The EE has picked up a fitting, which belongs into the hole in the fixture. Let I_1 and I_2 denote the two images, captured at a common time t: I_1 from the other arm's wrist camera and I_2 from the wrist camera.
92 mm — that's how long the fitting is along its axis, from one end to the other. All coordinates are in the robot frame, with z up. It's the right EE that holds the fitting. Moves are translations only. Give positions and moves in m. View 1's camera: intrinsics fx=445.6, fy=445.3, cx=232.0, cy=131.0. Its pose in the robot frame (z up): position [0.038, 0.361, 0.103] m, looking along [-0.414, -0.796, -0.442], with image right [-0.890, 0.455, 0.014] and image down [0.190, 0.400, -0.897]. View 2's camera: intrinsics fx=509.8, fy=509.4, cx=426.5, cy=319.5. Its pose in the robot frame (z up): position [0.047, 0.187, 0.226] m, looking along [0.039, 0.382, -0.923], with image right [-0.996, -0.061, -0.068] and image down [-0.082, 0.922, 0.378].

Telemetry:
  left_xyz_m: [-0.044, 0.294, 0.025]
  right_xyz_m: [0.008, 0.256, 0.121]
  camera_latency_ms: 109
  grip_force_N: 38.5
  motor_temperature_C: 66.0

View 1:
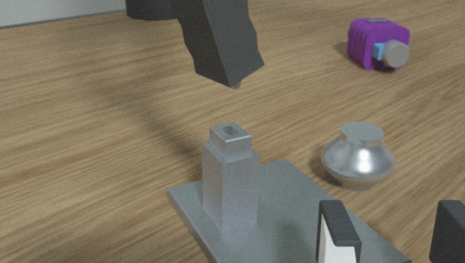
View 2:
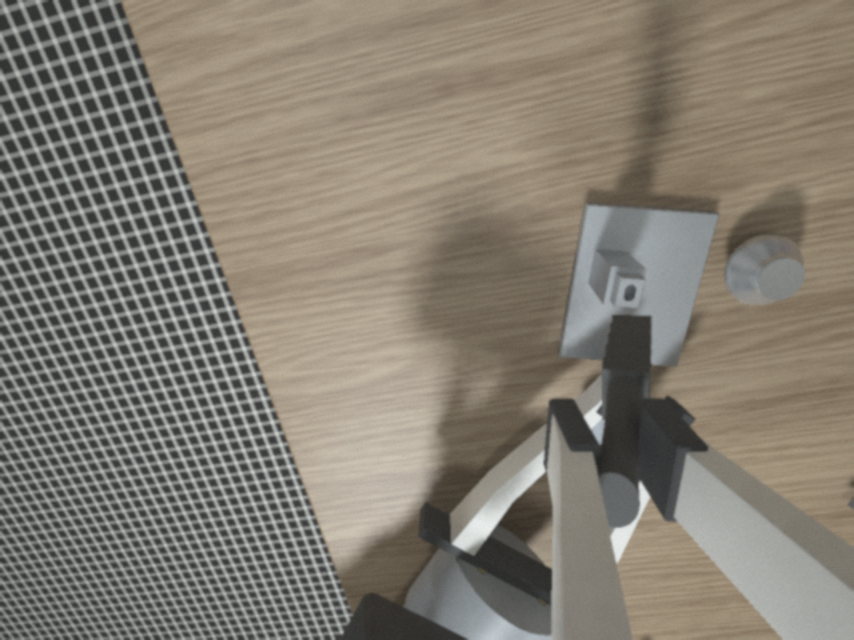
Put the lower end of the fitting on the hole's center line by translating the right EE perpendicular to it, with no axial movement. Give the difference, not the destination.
[-0.003, -0.008, 0.000]
